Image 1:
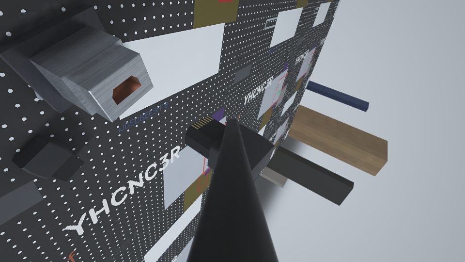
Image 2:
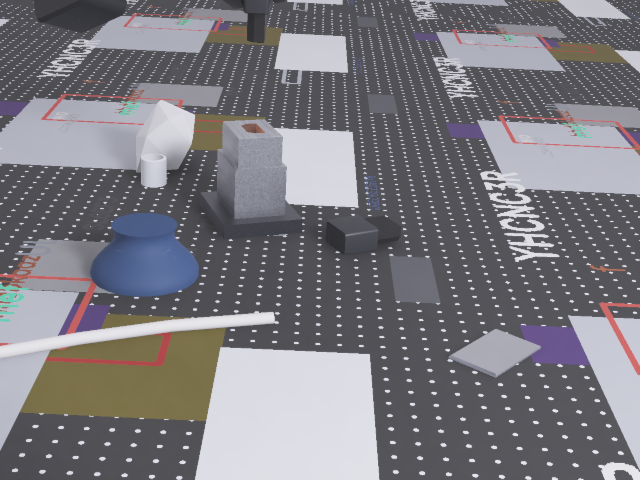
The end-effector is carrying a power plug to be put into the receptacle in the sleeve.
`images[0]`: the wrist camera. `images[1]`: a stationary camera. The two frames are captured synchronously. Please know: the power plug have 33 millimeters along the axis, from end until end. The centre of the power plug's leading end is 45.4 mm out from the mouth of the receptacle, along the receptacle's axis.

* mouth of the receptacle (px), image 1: [126, 88]
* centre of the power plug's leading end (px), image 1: [198, 127]
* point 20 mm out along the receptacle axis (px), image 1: [155, 104]
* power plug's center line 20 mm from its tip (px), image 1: [234, 150]
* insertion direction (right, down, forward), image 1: [-0.84, -0.43, 0.33]
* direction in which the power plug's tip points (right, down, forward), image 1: [-0.80, -0.47, 0.37]
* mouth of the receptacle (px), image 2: [252, 128]
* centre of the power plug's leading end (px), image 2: [256, 38]
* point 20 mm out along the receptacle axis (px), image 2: [253, 89]
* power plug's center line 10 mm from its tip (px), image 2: [256, 17]
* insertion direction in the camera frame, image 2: [-0.05, 0.92, 0.38]
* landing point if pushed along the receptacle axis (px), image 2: [253, 128]
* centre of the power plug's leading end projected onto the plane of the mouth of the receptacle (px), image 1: [127, 89]

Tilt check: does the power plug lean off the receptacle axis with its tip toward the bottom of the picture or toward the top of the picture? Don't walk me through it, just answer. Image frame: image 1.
up

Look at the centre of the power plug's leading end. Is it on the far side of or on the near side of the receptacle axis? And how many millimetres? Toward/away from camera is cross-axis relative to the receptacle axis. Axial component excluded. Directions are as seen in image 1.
far side, 0.8 mm

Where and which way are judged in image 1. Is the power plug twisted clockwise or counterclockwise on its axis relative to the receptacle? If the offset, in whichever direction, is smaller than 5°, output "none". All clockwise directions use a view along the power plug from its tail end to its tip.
clockwise

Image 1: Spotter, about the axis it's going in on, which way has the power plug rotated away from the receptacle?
Clockwise
